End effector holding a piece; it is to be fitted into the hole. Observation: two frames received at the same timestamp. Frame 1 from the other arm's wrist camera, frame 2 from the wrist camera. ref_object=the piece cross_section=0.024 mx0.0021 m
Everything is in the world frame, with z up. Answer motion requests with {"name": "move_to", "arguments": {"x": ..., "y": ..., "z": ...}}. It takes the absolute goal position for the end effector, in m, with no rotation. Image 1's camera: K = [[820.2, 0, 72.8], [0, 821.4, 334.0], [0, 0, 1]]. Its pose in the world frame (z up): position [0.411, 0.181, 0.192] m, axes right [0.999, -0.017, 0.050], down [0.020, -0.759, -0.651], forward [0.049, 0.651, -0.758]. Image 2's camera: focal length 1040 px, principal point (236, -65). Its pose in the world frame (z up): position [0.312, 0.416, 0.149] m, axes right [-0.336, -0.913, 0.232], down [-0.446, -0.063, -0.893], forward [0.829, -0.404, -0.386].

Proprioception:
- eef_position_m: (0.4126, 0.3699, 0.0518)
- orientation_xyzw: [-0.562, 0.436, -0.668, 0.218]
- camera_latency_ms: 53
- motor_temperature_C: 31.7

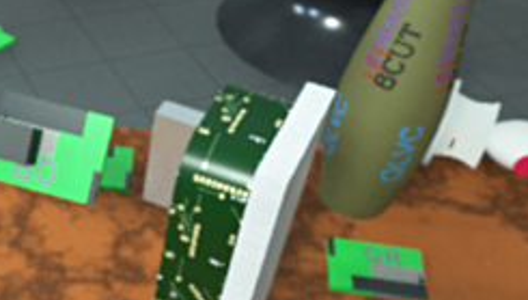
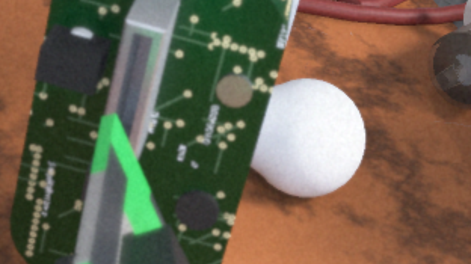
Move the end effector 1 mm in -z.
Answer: {"name": "move_to", "arguments": {"x": 0.4126, "y": 0.3699, "z": 0.0508}}

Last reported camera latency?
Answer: 53 ms
